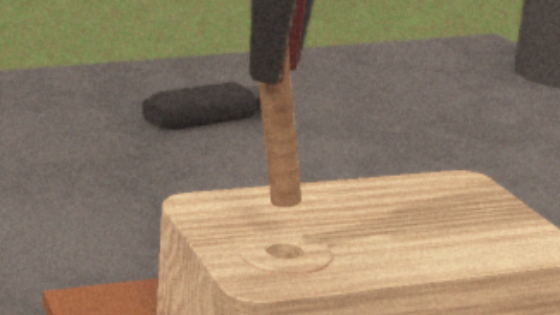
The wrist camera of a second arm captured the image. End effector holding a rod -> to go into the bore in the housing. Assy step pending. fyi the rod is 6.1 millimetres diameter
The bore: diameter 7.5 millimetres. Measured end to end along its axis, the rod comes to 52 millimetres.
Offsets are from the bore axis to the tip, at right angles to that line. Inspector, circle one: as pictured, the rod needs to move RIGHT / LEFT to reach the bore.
Right

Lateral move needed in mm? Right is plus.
0.7 mm

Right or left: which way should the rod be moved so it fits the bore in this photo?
right

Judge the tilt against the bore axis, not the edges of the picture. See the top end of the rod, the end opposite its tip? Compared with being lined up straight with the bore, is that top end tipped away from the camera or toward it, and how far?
Toward the camera, 4 degrees.

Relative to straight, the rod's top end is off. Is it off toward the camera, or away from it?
toward

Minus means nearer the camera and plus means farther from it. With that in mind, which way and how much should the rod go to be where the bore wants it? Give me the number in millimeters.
-1.9 mm

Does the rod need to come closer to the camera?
Yes.

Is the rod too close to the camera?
No.

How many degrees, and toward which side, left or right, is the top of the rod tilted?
9 degrees, left
